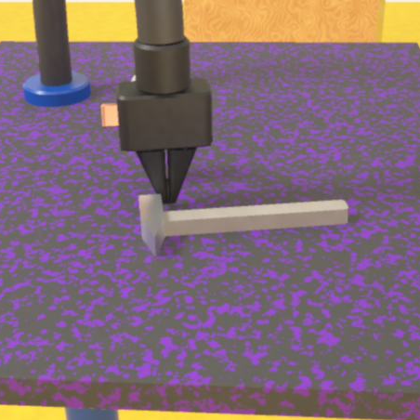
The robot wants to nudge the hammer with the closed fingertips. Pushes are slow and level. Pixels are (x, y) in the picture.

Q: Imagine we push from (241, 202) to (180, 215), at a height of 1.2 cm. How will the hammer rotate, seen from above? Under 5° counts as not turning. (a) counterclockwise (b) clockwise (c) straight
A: b
